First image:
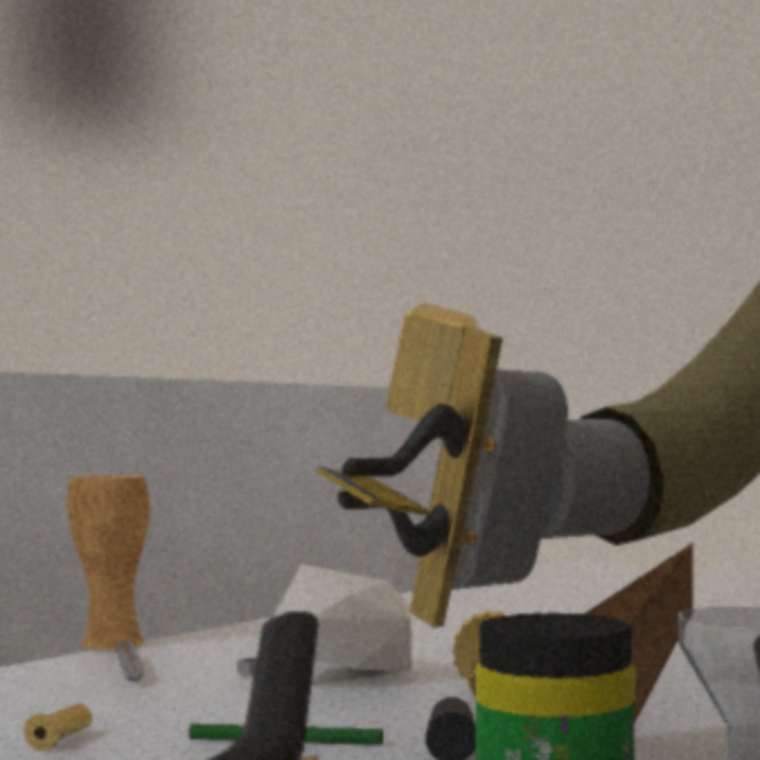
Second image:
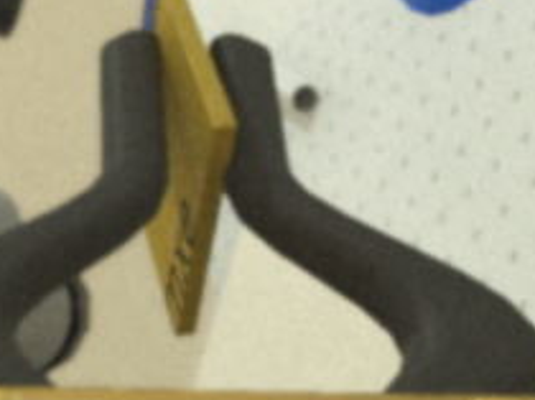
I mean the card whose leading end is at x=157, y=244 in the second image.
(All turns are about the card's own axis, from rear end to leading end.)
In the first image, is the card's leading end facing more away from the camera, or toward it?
toward

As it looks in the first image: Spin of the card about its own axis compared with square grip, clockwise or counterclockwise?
clockwise

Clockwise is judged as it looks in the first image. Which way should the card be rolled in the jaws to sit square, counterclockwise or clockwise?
counterclockwise

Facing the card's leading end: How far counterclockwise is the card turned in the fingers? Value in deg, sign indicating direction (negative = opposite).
-12
